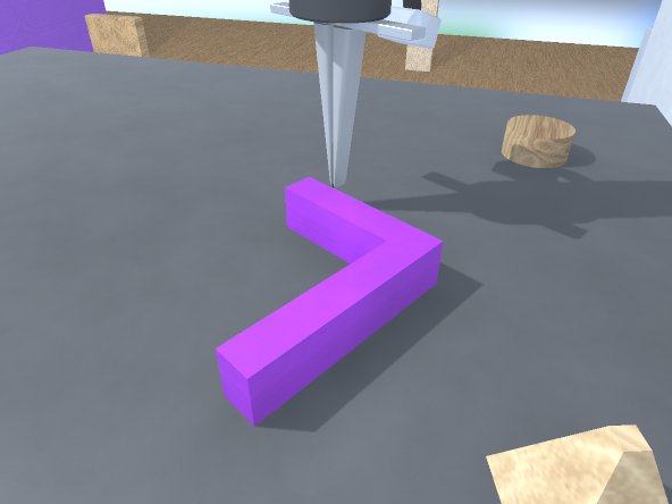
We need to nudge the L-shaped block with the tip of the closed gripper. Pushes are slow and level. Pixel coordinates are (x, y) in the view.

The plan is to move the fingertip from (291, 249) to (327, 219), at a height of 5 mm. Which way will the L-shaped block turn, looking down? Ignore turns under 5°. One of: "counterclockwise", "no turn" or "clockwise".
clockwise
